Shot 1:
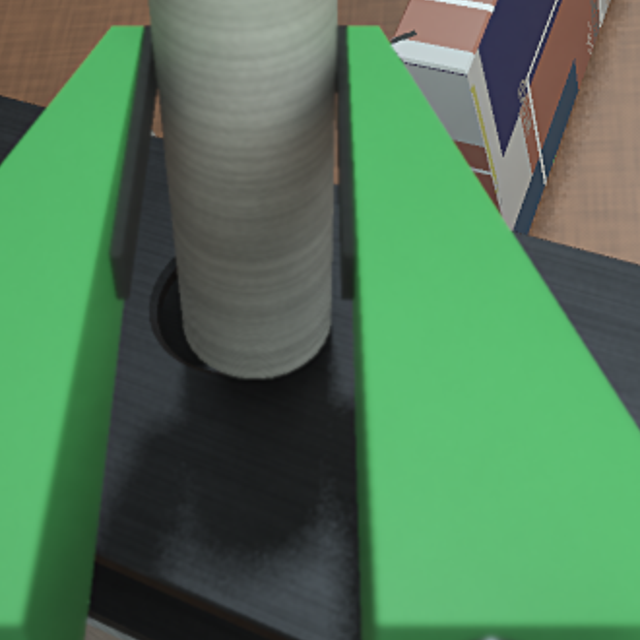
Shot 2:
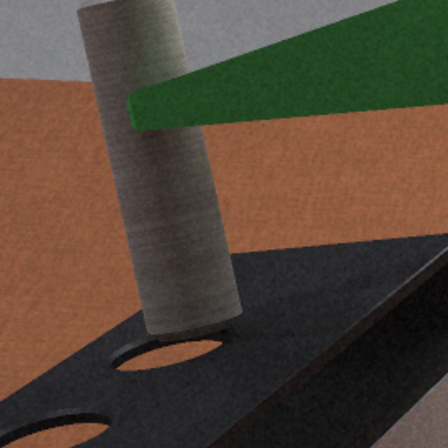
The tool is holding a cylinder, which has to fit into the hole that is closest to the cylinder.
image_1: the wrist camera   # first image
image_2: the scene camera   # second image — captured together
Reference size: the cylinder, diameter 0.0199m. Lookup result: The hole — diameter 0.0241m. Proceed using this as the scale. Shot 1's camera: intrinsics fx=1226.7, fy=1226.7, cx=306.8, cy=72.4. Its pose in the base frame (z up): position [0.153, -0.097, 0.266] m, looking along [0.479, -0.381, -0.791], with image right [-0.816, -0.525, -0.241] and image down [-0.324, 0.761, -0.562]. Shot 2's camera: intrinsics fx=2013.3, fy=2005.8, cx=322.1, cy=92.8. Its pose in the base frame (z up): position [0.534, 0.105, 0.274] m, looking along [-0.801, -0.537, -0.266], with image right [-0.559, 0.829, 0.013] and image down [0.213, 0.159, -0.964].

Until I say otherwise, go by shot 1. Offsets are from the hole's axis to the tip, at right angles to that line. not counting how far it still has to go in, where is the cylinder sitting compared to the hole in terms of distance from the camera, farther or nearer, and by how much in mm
nearer, 7 mm

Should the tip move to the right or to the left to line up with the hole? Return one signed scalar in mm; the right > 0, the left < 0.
-1

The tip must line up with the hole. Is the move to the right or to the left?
Left

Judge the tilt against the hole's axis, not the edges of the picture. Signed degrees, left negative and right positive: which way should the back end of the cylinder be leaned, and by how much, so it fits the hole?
-8°

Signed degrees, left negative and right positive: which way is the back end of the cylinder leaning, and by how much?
+8°
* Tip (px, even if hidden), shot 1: [257, 325]
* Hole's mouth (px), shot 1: [239, 295]
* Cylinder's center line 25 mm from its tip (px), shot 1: [252, 198]
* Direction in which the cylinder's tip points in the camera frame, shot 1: [0.00, 0.75, 0.66]
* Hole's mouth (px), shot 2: [167, 347]
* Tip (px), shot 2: [197, 331]
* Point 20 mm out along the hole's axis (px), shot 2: [145, 254]
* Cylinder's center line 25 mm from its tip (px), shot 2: [171, 213]
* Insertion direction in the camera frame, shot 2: [0.21, 0.96, 0.16]
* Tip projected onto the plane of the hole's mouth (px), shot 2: [198, 337]
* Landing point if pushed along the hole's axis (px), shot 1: [259, 330]
